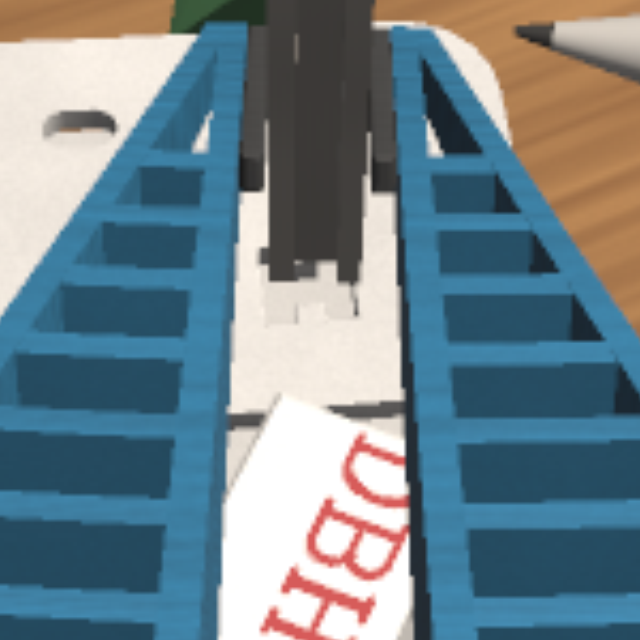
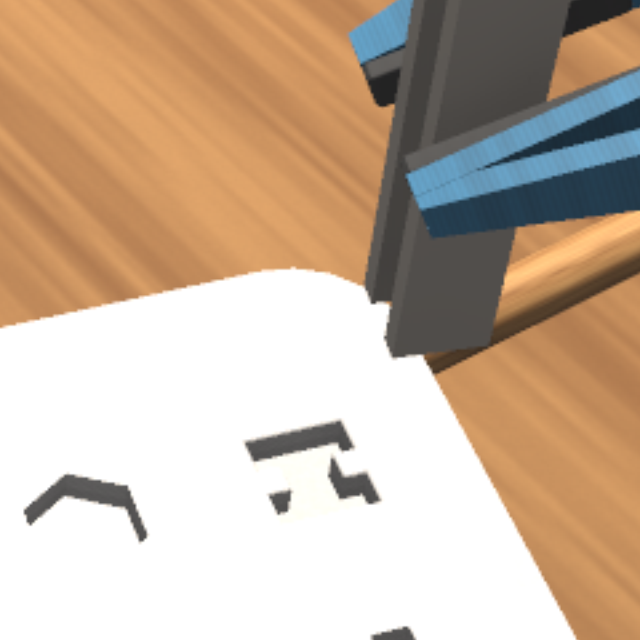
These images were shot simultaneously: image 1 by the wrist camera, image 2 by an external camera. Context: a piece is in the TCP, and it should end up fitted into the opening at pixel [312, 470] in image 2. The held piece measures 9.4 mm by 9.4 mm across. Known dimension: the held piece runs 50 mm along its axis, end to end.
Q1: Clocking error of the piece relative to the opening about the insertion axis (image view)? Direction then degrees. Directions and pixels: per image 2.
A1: CW 6.4 deg
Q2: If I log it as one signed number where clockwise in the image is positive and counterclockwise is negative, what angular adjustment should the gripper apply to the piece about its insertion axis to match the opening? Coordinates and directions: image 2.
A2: -6.4°
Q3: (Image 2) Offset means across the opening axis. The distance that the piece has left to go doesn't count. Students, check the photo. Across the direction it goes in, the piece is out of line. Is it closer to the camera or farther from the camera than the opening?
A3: Farther
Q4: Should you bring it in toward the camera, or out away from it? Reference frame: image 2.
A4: In toward the camera
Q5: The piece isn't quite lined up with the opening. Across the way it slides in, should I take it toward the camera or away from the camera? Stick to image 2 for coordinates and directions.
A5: toward
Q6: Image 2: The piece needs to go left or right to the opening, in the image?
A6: Left
